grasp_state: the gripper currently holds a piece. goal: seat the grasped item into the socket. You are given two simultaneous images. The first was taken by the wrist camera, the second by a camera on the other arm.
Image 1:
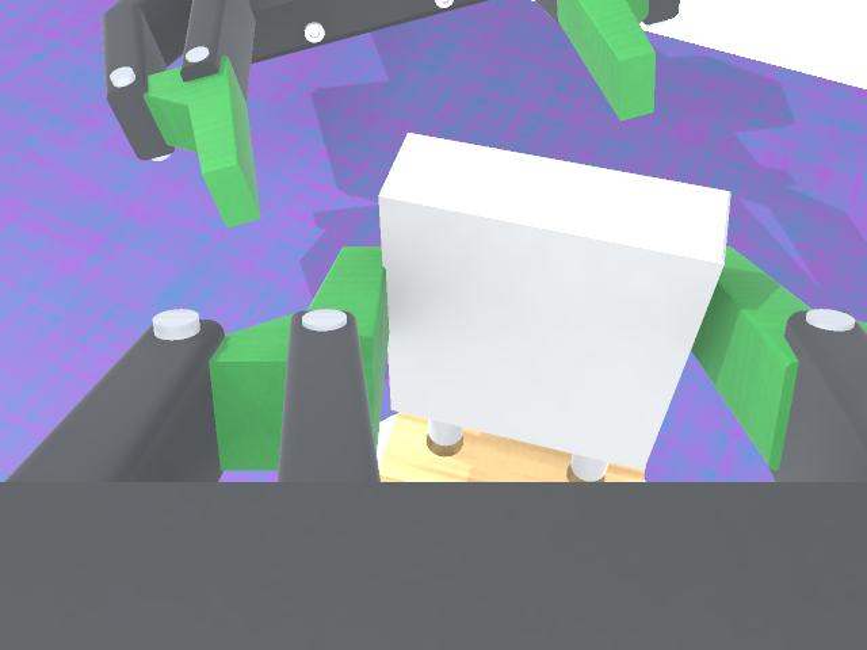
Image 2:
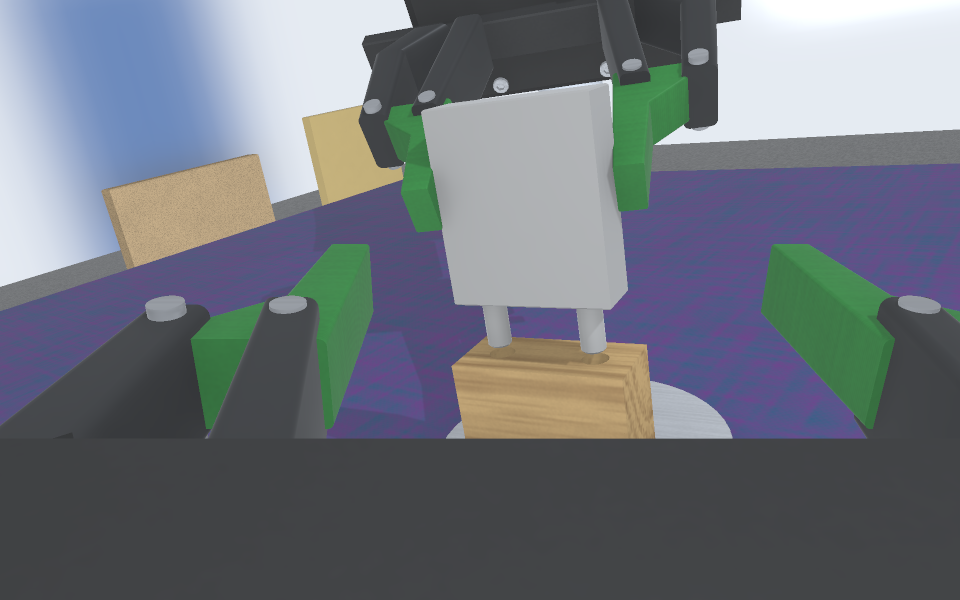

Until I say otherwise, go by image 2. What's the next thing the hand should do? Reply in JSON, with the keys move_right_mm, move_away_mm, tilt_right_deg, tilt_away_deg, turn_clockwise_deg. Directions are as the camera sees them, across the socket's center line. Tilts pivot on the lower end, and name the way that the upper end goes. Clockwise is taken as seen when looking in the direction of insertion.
{"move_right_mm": 0.1, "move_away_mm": 0.2, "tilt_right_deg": 0, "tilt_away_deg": 0, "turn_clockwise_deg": 0}
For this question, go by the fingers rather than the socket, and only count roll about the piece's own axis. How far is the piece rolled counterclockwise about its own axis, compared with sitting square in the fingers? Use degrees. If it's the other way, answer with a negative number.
-15.9
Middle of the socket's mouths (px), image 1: [514, 457]
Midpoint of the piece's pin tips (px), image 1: [515, 449]
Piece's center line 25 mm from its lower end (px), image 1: [528, 364]
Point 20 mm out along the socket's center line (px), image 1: [524, 392]
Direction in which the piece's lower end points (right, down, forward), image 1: [0.00, 0.63, 0.77]
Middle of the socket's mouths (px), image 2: [547, 355]
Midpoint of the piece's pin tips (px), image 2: [545, 347]
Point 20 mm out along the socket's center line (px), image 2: [536, 278]
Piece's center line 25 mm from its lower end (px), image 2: [532, 249]
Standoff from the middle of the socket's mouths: 2 mm
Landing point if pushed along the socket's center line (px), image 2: [547, 355]
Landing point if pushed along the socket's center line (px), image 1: [514, 456]
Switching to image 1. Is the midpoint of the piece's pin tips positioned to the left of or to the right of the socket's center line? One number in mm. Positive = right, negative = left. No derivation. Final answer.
0
